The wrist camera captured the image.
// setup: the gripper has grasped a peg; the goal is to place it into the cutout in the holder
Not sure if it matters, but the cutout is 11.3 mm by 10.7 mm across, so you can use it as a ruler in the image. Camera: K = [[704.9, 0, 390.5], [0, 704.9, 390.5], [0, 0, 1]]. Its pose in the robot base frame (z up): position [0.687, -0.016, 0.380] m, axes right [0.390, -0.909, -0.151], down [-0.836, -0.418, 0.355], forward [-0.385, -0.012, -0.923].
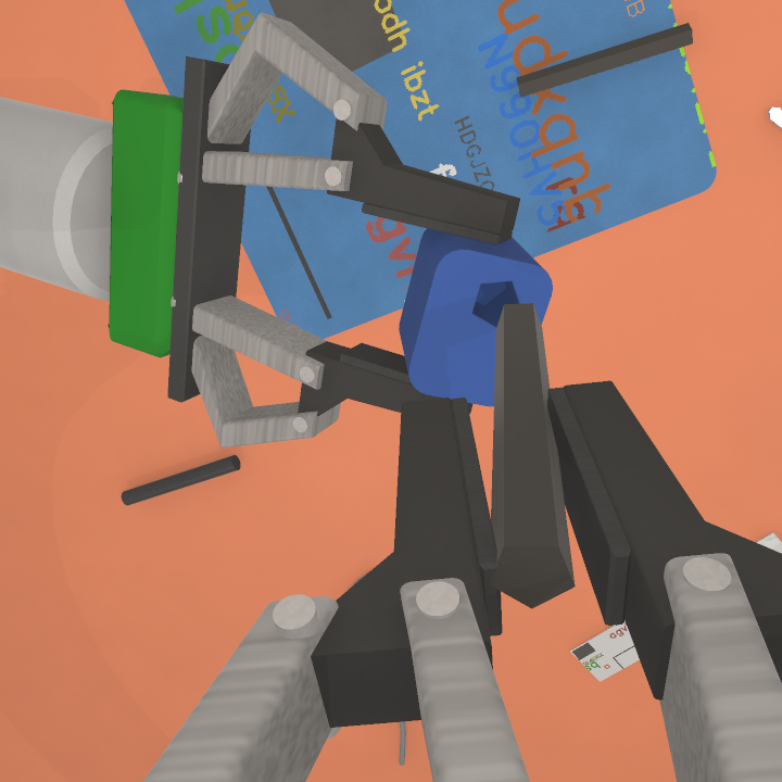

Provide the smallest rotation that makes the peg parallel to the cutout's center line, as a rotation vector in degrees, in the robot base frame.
[10, 6, 1]
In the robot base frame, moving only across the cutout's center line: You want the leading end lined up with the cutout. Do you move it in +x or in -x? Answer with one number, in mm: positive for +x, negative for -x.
0
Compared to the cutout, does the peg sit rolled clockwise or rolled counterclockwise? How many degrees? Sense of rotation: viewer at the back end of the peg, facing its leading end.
1° counterclockwise
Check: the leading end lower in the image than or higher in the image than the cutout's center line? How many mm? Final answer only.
1 mm lower
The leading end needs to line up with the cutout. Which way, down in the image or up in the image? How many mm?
1 mm up
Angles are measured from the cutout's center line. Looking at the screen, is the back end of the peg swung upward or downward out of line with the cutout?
downward
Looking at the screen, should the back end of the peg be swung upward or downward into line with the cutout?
upward
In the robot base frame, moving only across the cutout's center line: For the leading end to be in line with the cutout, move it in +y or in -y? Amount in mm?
2 mm +y
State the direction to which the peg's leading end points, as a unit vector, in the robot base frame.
[0.09, 0.05, -0.99]
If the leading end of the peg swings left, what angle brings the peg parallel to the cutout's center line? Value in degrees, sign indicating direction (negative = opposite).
+12
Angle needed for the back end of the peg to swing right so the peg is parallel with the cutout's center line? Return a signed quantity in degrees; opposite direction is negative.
+12
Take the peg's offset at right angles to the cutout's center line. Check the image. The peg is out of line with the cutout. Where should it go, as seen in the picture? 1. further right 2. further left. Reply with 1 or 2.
2
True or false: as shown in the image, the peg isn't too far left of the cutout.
True
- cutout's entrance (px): [496, 303]
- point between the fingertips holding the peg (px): [507, 424]
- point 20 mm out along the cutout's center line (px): [516, 334]
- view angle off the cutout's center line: 22°
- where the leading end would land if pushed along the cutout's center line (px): [507, 305]
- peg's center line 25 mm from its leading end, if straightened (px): [550, 368]
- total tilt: 12°
